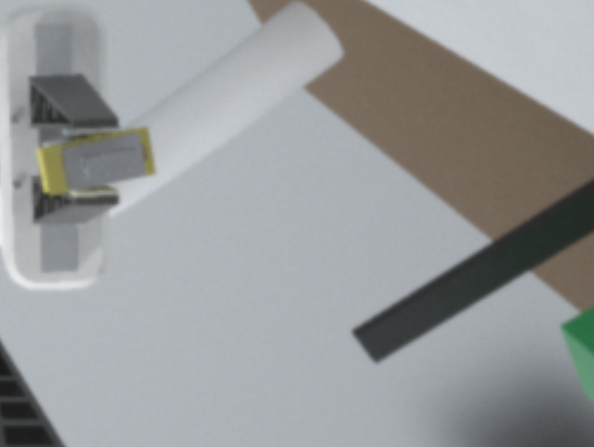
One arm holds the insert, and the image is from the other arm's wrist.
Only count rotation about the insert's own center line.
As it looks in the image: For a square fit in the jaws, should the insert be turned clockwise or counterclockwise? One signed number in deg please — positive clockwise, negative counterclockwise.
9
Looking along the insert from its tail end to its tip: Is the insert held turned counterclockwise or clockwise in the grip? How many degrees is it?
9 deg clockwise
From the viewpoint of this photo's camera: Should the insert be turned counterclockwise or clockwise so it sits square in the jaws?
Clockwise
